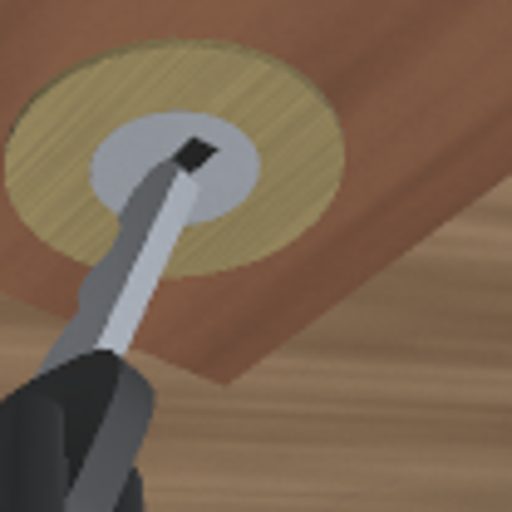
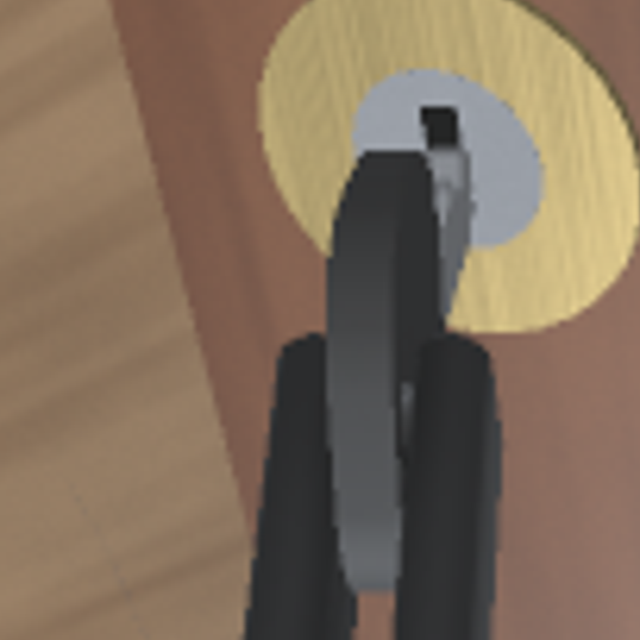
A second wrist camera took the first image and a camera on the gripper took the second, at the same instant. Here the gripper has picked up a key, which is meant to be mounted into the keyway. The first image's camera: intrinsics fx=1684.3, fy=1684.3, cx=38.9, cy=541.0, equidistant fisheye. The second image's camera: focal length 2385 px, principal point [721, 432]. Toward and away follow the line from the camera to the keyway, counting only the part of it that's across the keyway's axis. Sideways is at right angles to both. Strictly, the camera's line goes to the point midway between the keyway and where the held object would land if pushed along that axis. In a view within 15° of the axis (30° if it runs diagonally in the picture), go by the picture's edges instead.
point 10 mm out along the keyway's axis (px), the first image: [182, 264]
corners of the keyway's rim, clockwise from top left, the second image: [418, 104], [456, 107], [475, 216], [438, 212]
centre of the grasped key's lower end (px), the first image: [170, 171]
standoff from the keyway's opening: 0.8 mm
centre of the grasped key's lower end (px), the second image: [454, 172]
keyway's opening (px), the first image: [174, 170]
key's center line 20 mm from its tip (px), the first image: [85, 351]
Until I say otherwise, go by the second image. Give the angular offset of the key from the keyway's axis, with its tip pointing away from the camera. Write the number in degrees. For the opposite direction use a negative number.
20.9
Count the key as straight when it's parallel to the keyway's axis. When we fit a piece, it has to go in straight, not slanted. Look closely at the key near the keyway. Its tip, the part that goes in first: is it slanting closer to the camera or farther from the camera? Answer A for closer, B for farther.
B
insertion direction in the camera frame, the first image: [-0.01, -0.87, 0.50]
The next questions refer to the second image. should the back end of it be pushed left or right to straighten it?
left
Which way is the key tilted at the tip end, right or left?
Left
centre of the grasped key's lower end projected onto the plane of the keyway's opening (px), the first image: [170, 164]
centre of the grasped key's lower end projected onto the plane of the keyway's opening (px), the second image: [458, 166]
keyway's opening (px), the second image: [447, 161]
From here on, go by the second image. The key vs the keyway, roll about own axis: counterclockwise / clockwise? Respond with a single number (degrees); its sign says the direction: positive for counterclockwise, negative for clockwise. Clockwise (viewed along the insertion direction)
-3.3
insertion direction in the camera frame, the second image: [0.30, -0.58, 0.75]
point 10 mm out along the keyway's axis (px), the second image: [386, 237]
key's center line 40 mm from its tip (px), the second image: [377, 415]
